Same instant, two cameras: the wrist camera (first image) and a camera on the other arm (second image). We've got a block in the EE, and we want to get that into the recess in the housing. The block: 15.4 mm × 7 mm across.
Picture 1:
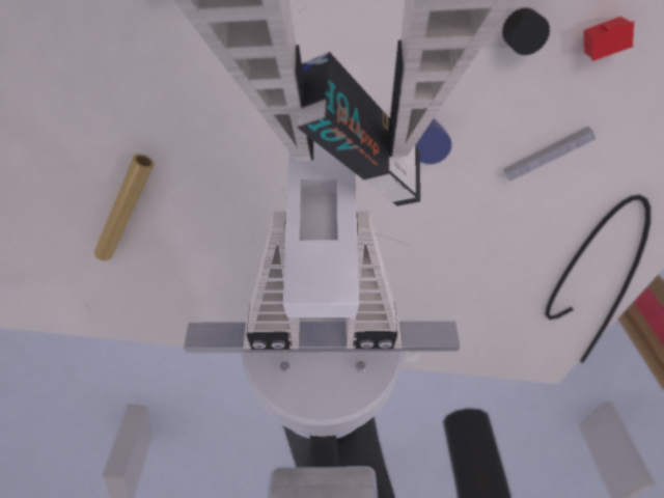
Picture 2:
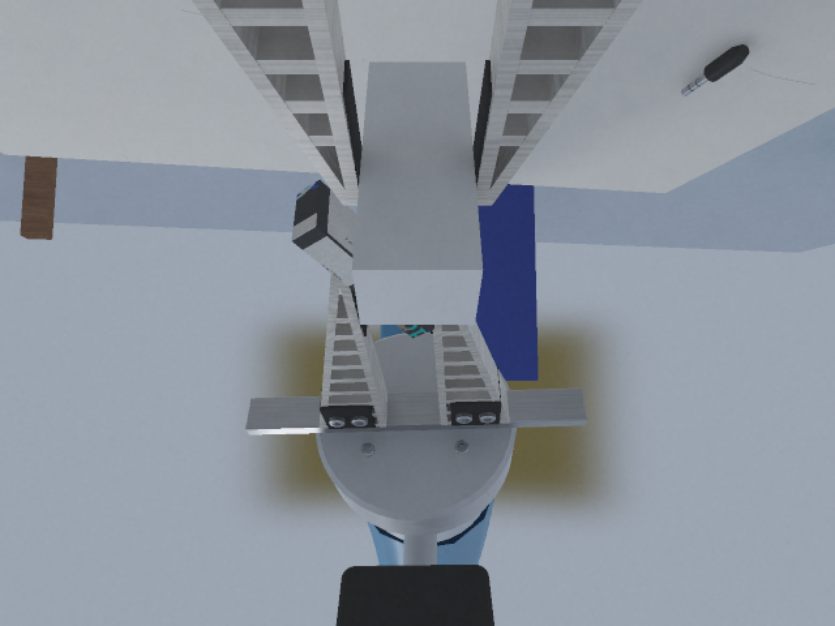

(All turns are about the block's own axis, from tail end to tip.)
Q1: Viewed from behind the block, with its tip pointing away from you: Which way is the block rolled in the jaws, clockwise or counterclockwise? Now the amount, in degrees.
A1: Clockwise, 4°
